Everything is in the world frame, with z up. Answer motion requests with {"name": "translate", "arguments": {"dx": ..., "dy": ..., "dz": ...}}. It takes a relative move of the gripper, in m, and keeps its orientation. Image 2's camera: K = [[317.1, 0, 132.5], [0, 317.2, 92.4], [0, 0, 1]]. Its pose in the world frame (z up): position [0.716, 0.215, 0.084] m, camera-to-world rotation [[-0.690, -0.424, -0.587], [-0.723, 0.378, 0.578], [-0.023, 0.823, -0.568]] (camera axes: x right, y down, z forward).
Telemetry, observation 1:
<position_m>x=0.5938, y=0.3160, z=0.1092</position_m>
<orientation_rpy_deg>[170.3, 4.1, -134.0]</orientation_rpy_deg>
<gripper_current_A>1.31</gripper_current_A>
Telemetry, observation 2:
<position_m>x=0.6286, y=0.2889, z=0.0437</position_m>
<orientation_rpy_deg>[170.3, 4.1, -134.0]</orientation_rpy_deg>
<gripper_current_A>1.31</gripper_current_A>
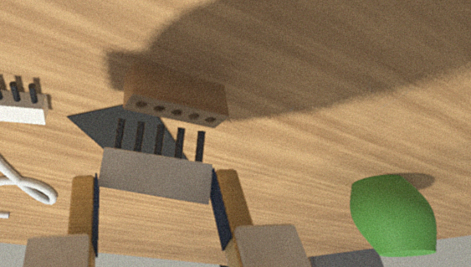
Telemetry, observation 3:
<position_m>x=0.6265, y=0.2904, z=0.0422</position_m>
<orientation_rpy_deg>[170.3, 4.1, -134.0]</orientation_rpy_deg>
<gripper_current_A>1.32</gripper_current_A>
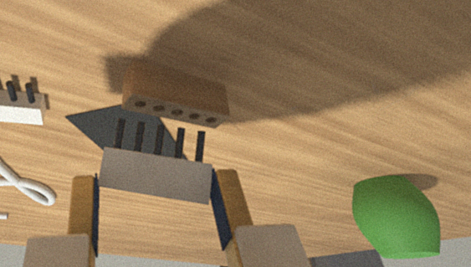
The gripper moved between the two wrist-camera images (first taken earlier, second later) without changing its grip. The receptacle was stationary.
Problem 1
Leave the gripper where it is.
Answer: {"name": "translate", "arguments": {"dx": 0.0000, "dy": 0.0000, "dz": 0.0000}}
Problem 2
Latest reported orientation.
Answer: [170.3, 4.1, -134.0]
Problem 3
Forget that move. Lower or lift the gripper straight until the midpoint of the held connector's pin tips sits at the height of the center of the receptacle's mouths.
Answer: {"name": "translate", "arguments": {"dx": 0.0000, "dy": 0.0000, "dz": -0.0054}}
